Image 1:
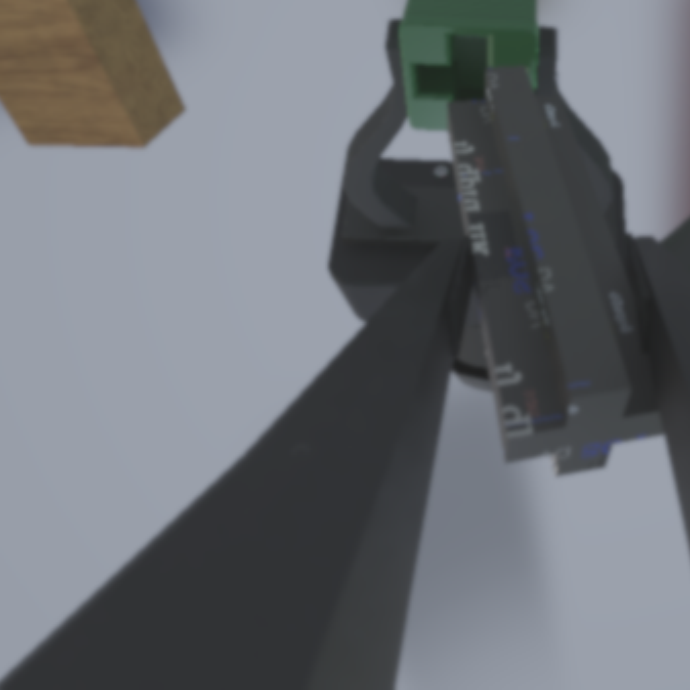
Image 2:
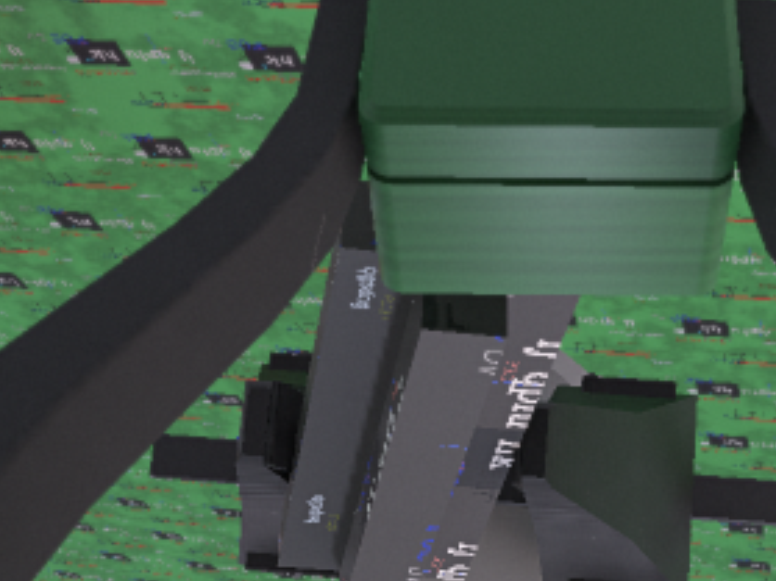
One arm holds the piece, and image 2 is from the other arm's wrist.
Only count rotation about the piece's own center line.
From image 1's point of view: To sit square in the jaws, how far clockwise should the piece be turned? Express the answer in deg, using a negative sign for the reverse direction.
-5
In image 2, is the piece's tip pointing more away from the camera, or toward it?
Toward
